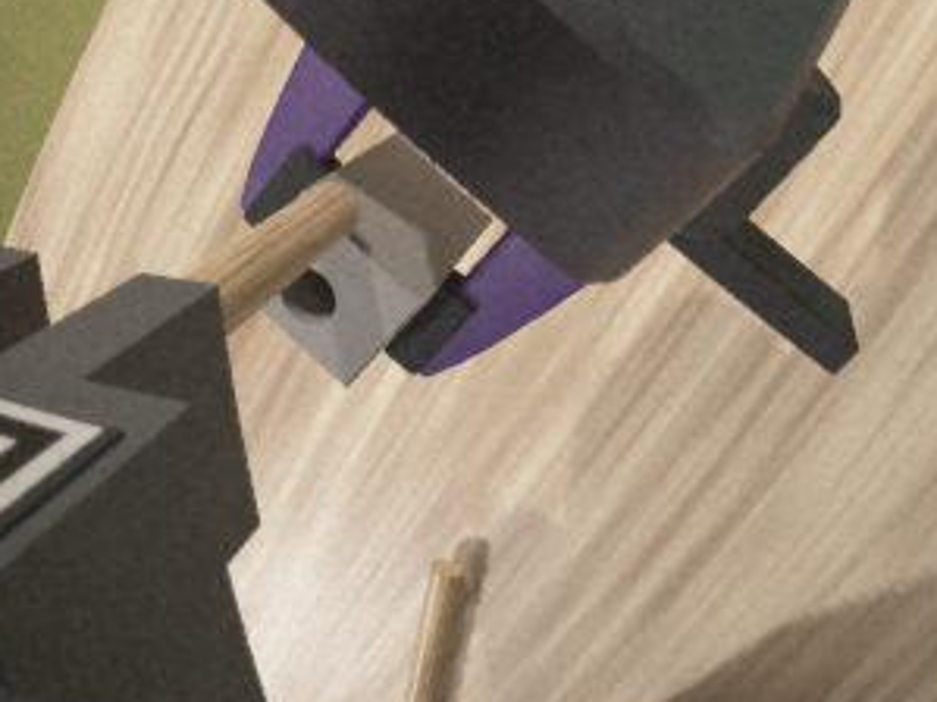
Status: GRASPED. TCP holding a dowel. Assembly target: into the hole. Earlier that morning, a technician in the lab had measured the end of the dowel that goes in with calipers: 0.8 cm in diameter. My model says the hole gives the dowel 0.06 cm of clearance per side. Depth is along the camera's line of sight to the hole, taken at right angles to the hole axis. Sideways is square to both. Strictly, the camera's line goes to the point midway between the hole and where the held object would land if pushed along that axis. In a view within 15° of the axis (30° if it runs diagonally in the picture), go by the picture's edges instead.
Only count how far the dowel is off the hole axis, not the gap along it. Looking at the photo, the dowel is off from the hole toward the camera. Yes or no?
Yes
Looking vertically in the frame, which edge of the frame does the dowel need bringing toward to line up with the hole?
The bottom edge
